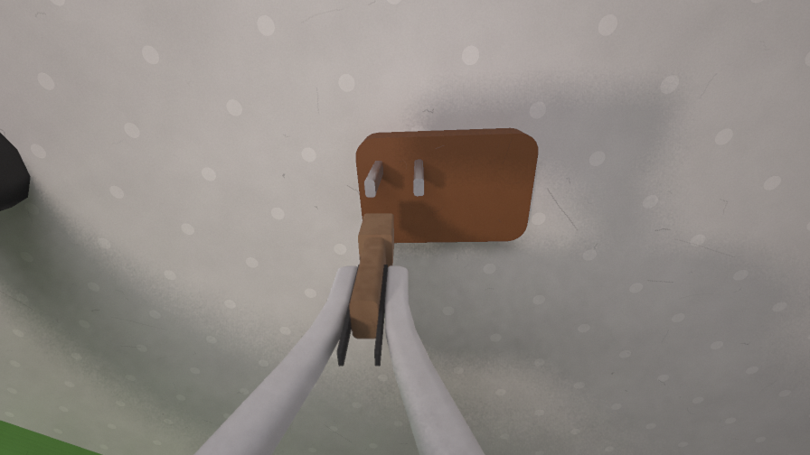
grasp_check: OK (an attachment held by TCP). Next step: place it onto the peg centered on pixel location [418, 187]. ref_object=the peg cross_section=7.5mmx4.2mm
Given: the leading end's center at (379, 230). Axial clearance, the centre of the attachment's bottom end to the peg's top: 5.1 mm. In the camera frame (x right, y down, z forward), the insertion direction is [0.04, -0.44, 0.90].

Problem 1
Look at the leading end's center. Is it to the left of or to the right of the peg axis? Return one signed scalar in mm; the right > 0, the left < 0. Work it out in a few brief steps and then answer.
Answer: Leading end at (379, 230), peg at (418, 187)
Gap along the axis ≈ 5.1 mm
Pushed straight on, it lands at (380, 224)
Its miss has a component of 31.9 px to the left
Scale that way ≈ 2.38 px/mm
Offset = 31.9 / 2.38 = 13.4 mm
So: -13.4
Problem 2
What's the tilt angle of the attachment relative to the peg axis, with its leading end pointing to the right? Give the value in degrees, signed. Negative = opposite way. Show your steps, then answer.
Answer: Leading end at (379, 230)
50 mm back along its center line: (365, 313)
If it were straight, that would be at (358, 312)
The difference has a component of 7.4 px to the right
At about 3.69 px/mm, that's 7.4 / 3.69 = 2.0 mm
Its rear end leans asin(2.0 / 50) = 2° that way, so its leading end points to the left
So: -2
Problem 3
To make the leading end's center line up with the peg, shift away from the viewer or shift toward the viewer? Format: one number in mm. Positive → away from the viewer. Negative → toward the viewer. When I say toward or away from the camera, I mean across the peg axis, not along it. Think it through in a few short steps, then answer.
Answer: Leading end at (379, 230), peg at (418, 187)
Gap along the axis ≈ 5.1 mm
Pushed straight on, it lands at (380, 224)
Its miss has a component of 42.6 px away from the viewer
Scale that way ≈ 2.2 px/mm
Offset = 42.6 / 2.2 = 19.4 mm
So: -19.4
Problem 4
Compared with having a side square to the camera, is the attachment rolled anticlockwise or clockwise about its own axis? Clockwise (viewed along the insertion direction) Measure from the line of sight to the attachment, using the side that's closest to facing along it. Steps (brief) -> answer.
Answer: Across its leading end, its midline runs from (365, 230) to (393, 230)
Square to the camera, that would run from (365, 227) to (393, 232)
So it's rolled about 10° anticlockwise
So: anticlockwise
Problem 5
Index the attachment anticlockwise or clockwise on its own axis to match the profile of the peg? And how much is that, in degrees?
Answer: 2 degrees anticlockwise
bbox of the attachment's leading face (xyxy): [364, 213, 394, 245]
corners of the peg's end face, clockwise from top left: (413, 178), (423, 178), (424, 195), (413, 196)
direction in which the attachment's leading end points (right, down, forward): [0.00, -0.44, 0.90]
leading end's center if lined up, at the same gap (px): (418, 191)
